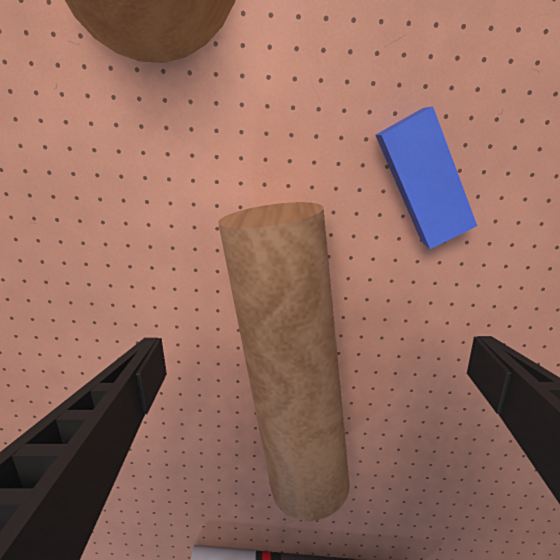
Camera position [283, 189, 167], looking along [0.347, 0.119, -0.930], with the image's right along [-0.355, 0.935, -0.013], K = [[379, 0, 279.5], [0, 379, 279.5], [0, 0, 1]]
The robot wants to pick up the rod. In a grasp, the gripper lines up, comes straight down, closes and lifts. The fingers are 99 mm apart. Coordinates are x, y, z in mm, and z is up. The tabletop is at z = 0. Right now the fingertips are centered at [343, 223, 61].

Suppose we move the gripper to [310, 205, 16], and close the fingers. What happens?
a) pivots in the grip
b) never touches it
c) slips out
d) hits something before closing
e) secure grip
e
